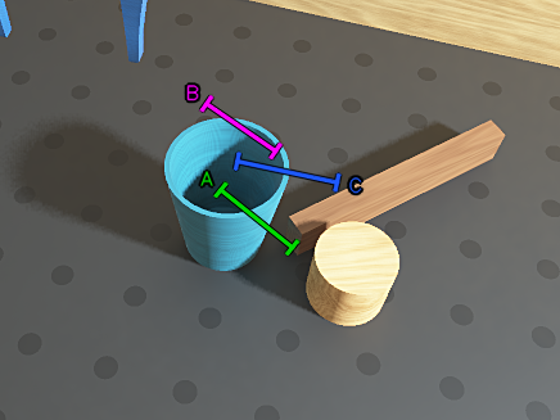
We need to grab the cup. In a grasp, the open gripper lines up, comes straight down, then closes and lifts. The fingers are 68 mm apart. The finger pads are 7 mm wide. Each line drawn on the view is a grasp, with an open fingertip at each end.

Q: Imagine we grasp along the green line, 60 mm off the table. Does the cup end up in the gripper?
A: Yes.
